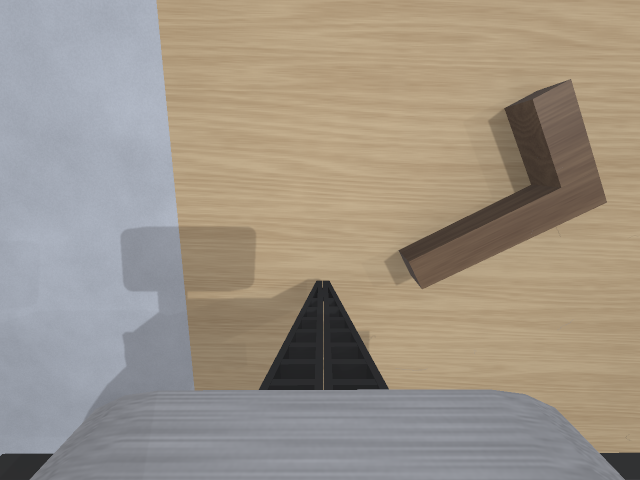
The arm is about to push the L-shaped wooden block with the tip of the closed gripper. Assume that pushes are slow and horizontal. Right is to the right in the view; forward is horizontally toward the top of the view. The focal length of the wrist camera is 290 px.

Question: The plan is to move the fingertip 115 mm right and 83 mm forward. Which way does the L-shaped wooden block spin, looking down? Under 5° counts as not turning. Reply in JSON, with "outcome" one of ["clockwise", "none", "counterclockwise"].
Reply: {"outcome": "clockwise"}

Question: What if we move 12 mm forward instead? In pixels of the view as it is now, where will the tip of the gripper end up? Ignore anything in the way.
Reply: (323, 271)

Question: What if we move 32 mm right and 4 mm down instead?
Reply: (383, 290)

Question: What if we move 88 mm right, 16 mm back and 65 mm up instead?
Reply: (608, 435)

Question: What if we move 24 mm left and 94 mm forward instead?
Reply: (268, 94)
